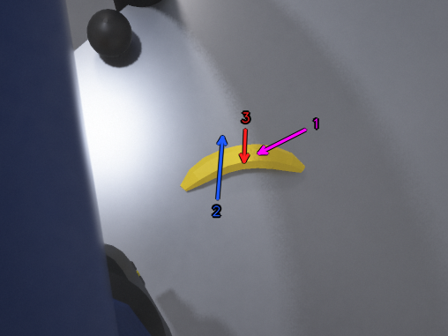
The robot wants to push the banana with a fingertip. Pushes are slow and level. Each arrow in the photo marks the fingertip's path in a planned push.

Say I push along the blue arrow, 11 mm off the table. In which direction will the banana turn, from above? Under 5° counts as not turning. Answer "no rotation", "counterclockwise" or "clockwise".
clockwise
